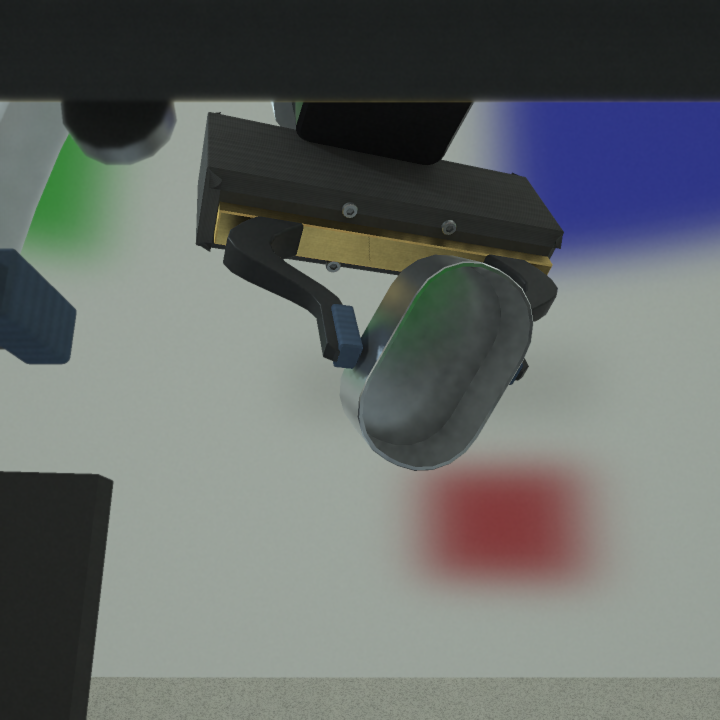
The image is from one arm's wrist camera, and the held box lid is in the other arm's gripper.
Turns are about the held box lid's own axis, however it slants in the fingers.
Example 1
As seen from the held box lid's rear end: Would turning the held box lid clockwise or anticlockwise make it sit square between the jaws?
Clockwise
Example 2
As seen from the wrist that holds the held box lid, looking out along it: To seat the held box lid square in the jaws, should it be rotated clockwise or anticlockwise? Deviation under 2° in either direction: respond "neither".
Clockwise
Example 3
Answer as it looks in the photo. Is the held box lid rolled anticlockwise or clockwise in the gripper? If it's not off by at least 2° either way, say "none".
Clockwise
